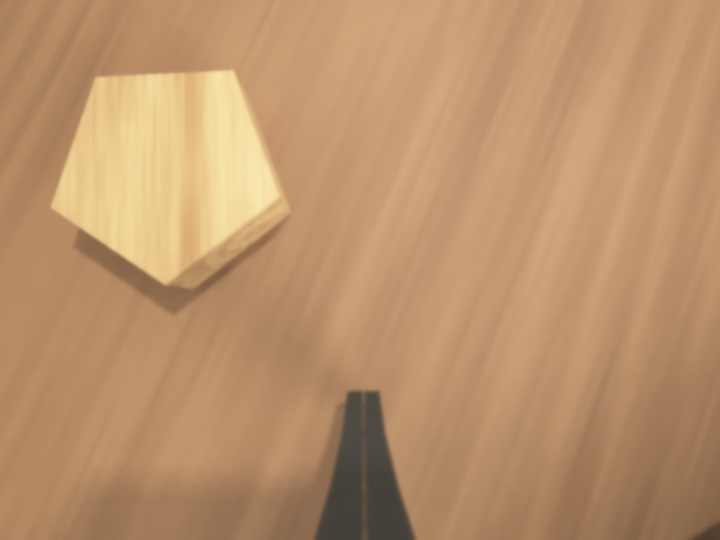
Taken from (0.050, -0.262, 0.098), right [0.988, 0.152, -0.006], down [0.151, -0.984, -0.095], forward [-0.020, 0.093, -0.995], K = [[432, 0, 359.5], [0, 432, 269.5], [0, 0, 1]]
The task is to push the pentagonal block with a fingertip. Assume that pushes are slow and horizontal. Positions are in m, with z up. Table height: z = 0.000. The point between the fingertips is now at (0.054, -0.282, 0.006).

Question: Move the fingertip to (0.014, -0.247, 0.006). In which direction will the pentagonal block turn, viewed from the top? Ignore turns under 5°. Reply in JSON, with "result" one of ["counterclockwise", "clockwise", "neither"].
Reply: {"result": "neither"}

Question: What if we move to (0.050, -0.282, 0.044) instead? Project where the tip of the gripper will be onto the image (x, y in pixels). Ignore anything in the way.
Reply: (330, 471)

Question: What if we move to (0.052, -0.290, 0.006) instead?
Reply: (351, 445)
